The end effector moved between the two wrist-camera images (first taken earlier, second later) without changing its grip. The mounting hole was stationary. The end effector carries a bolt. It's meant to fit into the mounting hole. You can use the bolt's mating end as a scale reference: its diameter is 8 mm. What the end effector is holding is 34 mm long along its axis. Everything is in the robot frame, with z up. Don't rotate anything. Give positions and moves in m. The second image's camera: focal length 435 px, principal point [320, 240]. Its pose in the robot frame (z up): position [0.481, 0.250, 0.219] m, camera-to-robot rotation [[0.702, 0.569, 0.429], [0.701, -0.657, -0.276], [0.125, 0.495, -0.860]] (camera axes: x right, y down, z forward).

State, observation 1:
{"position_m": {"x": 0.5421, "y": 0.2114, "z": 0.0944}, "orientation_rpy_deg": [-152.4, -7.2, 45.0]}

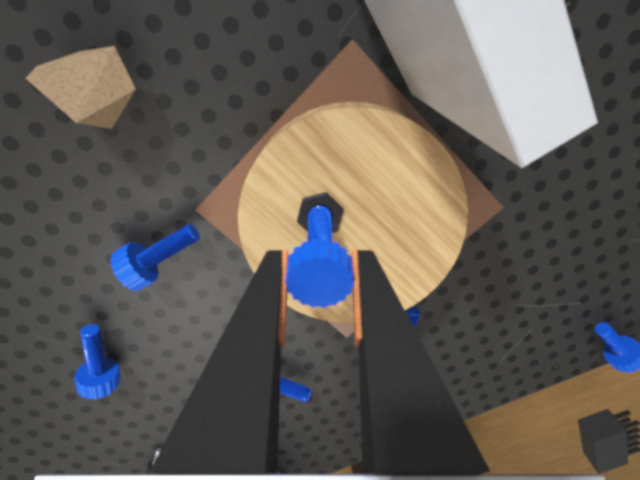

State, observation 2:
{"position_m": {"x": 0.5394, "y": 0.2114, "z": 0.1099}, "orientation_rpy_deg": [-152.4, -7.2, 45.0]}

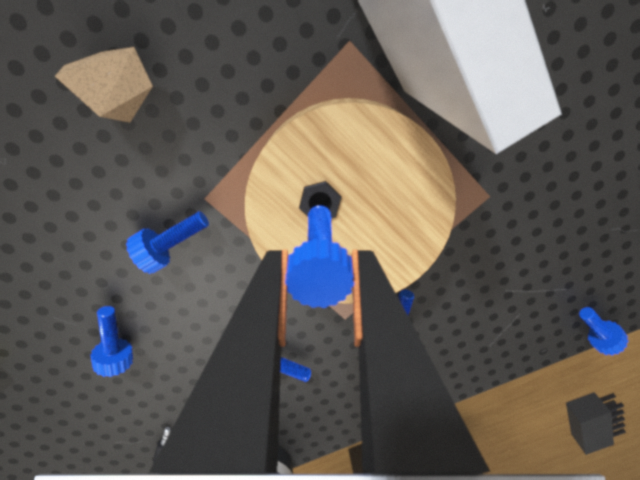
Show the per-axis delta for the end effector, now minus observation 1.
{"x": -0.0027, "y": 0.0000, "z": 0.0155}
